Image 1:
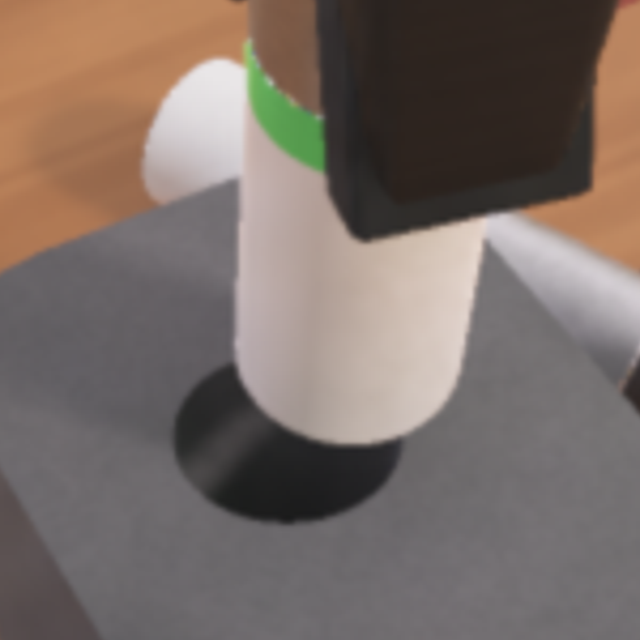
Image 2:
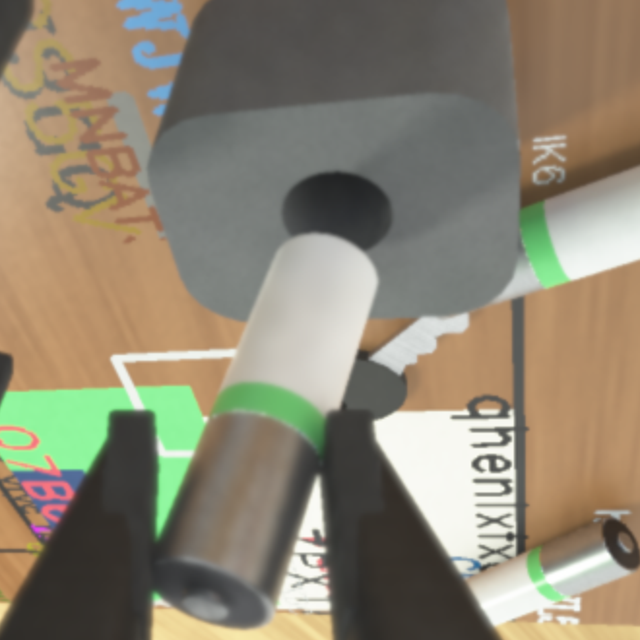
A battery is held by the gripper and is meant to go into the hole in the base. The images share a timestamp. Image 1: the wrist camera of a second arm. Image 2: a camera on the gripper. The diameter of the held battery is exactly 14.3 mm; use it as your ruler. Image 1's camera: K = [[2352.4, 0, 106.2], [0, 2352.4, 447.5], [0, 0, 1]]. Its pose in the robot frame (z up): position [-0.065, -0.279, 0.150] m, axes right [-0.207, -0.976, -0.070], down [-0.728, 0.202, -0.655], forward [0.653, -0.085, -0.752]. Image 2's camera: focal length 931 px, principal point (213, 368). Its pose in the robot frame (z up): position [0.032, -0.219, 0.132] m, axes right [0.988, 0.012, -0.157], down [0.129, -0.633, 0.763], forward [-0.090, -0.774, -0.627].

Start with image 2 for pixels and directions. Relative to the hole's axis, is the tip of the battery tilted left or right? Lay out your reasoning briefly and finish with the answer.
Tip at (325, 272)
50 mm back along its center line: (207, 597)
If it were straight, that would be at (285, 614)
The difference has a component of 80.3 px left
At about 9.71 px/mm, that's 80.3 / 9.71 = 8.3 mm
Its tail end leans asin(8.3 / 50) = 10° that way, so its tip points right
Answer: Right
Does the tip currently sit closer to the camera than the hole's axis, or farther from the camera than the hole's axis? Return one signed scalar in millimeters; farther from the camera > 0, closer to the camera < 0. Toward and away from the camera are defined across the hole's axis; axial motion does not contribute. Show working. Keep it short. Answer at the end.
Image 2: tip at (325, 272), hole at (336, 215)
Image 1: tip at (347, 352), hole at (287, 434)
Let g be the gap along the axis, d the offset away from image 2's camera, and s the offset to the right in image 2
s ≈ -0.6 mm
In image 2 it looks 7.7 mm out along the axis: 0.65 g + 0.76 d = 7.7
In image 1 it looks 3.9 mm across the axis (right is positive): 0.96 d - 0.27 s = 3.9
Solving: g = 7.3 mm, d = 3.9 mm
Answer: 3.9
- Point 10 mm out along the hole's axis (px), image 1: (285, 329)
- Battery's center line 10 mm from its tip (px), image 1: (357, 258)
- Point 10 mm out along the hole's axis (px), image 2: (331, 266)
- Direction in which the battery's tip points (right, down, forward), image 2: [0.32, -0.74, 0.60]
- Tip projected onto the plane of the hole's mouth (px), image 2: (329, 236)
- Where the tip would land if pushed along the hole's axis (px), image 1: (346, 428)
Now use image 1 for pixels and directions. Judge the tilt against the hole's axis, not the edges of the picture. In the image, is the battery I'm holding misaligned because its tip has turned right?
No
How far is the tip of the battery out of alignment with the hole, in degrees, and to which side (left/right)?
3 degrees, left
